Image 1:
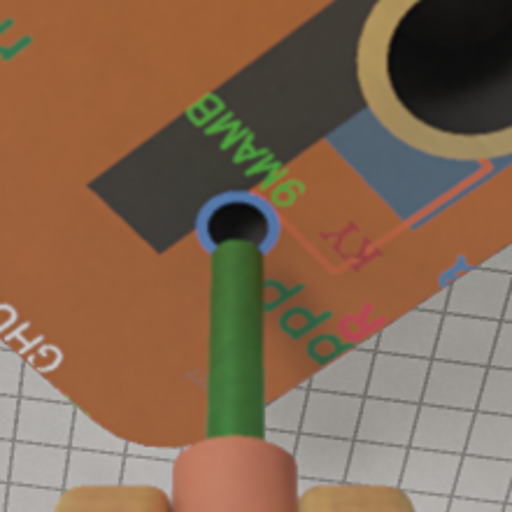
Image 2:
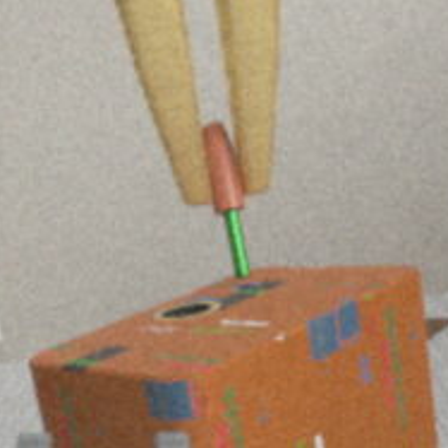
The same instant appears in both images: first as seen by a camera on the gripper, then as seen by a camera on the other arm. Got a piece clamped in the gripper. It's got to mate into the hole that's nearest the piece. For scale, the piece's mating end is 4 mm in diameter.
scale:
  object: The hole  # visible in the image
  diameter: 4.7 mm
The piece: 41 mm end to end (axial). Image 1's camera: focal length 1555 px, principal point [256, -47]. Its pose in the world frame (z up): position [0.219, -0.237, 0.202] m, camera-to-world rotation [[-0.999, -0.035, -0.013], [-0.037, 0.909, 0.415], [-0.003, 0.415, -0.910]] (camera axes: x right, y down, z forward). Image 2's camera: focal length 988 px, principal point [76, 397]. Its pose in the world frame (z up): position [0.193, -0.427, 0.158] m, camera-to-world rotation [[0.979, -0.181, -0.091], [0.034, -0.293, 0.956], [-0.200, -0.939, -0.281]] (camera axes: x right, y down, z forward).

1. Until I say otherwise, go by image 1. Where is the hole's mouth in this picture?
[237, 227]
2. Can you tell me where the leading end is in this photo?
[237, 250]
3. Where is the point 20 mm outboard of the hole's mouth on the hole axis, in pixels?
[233, 405]
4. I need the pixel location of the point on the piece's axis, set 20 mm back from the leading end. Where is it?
[234, 498]
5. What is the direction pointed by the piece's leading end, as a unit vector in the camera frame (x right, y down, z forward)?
[0.00, -0.67, 0.74]
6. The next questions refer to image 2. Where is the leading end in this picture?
[243, 278]
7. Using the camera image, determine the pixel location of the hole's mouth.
[245, 286]
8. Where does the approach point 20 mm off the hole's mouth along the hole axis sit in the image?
[233, 210]
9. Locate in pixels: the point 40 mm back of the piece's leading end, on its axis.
[213, 129]
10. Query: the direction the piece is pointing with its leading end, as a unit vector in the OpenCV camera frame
[0.19, 0.98, -0.02]
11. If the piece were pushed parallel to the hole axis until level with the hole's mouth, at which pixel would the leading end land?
[244, 286]
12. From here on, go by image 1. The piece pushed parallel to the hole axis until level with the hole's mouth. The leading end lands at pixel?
[237, 233]
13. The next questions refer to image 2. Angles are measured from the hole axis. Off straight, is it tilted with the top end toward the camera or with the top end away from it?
Top away
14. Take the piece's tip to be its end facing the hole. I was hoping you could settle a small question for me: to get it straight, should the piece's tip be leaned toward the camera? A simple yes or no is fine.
No
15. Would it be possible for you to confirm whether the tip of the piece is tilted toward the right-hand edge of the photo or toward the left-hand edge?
It is tilted toward the right-hand edge.
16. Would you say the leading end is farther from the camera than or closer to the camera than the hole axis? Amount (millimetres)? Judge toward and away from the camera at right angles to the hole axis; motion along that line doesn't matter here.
farther, 0.6 mm
